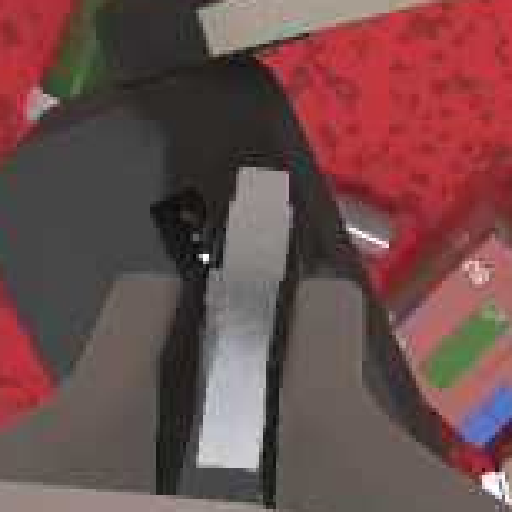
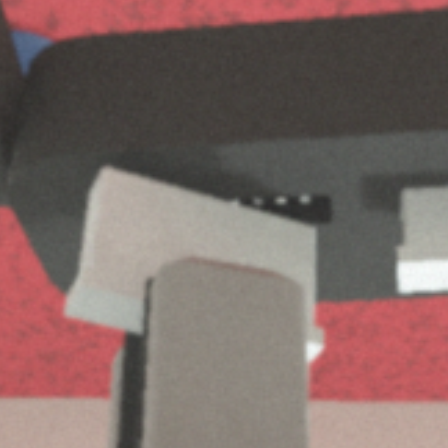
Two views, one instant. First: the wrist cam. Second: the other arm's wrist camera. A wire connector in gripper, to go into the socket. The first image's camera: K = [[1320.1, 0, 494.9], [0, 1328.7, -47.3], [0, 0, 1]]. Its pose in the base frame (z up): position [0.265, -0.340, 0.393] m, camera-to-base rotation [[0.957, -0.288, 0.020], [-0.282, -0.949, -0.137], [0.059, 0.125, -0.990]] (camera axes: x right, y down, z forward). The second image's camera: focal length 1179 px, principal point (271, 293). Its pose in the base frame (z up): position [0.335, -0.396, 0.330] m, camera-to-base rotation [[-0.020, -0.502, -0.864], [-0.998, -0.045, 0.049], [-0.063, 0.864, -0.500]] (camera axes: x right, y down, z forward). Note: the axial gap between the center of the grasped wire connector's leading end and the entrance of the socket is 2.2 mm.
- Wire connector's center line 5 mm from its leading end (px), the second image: (201, 248)
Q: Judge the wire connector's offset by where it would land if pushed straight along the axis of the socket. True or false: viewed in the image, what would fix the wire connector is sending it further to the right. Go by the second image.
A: True
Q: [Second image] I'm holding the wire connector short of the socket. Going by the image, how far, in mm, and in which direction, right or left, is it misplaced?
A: 2.0 mm, left
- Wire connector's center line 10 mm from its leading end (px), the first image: (246, 318)
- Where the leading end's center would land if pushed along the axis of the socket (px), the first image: (252, 268)
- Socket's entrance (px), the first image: (218, 295)
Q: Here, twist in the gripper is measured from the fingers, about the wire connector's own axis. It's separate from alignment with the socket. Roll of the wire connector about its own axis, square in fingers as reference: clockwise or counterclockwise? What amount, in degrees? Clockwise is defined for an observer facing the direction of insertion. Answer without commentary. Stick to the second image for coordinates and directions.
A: Clockwise, 5 degrees
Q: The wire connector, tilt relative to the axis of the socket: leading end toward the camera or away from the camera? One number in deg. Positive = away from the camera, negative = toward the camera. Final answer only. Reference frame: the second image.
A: 3
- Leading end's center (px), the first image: (250, 277)
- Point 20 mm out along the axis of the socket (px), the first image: (191, 391)
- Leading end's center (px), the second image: (203, 209)
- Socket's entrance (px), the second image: (223, 215)
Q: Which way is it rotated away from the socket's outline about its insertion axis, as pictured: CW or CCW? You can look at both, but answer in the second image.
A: CW
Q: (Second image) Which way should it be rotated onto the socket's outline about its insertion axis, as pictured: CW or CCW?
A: CCW
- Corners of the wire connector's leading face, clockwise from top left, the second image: (103, 164), (315, 225), (294, 250), (89, 193)
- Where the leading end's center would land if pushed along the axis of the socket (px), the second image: (204, 192)
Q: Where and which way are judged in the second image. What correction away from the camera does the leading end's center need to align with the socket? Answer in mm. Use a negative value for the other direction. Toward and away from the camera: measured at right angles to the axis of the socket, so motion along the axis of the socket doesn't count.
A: 4.0
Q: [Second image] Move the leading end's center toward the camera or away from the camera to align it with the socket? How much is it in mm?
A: Away, 4.0 mm
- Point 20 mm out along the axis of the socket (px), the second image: (216, 383)
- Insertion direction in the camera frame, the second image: [0.01, -0.86, 0.51]
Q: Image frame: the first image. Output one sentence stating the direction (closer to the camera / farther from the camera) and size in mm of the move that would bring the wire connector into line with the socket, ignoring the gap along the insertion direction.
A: Move it 3.6 mm farther from the camera.
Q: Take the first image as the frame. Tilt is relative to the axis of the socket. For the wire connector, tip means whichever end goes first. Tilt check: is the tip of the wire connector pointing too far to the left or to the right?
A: left
